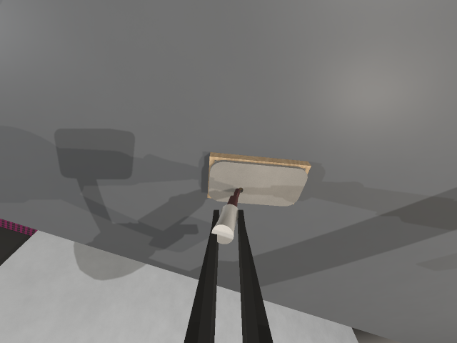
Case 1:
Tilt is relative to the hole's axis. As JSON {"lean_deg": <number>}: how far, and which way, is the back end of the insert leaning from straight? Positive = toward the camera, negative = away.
{"lean_deg": 17.6}
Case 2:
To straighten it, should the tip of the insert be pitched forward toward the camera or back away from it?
The tip should be pitched forward toward the camera.
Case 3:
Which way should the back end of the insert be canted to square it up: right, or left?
It should be canted right.
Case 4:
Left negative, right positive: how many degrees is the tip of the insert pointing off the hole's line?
9.8°
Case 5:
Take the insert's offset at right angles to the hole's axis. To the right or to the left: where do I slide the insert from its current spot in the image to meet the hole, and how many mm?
To the right, 2.6 mm
